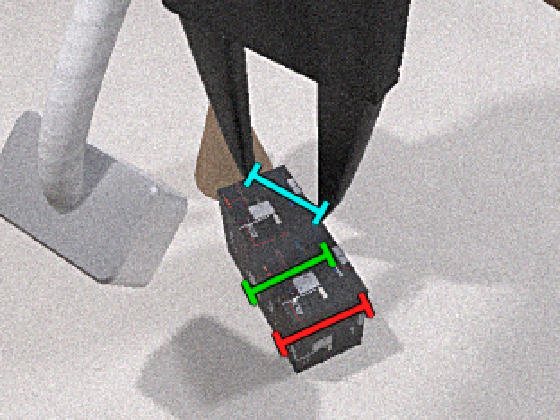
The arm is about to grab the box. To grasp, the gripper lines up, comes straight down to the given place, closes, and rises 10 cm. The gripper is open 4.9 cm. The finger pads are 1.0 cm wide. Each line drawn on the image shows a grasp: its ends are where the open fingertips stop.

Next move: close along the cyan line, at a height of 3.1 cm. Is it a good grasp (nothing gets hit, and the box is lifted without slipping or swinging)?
No
